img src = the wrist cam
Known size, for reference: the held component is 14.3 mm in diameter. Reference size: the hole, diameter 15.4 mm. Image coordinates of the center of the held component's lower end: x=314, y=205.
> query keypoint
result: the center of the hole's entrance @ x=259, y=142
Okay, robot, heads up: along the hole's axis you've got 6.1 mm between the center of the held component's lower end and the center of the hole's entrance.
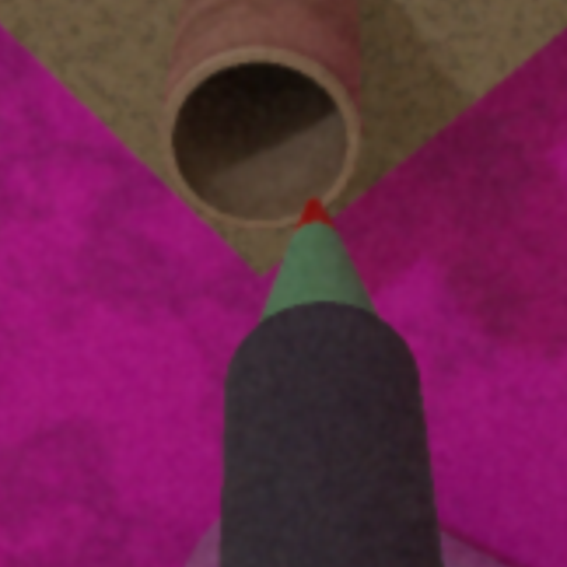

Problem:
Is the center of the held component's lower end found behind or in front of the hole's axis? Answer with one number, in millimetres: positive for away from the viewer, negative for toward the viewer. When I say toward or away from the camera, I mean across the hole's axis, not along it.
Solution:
2.5

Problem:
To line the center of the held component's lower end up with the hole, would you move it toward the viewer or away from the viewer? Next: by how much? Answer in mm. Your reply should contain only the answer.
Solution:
2.5 mm toward

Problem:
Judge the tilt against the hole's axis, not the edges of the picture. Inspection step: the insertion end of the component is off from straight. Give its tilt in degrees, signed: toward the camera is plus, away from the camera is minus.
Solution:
-2°

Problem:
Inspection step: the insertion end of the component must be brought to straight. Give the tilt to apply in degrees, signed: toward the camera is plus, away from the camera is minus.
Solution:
2°

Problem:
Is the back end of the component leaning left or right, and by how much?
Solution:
Right, 2°

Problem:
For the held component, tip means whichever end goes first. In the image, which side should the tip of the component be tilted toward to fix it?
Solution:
Right

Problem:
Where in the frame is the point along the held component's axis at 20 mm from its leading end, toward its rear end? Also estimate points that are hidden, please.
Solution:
x=320, y=329

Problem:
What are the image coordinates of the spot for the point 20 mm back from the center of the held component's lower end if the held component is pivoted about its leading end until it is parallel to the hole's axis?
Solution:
x=311, y=335

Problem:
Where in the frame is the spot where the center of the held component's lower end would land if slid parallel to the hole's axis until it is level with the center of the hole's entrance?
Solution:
x=315, y=171

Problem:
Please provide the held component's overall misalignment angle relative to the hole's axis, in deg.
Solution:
3
